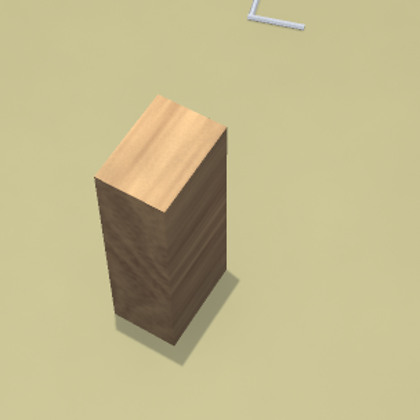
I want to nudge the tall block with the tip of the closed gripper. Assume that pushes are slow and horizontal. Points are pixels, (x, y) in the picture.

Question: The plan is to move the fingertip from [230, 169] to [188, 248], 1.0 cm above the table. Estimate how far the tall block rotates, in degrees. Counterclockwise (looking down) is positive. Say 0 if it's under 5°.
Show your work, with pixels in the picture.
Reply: In the picture, it goes mostly down.
The center of mass is at [166, 227]. Projected to the push's height, it's at [170, 280].
The push's line passes through the center of mass.
Pushing down, through the center of mass, slides it with almost no turn.
Answer: 0
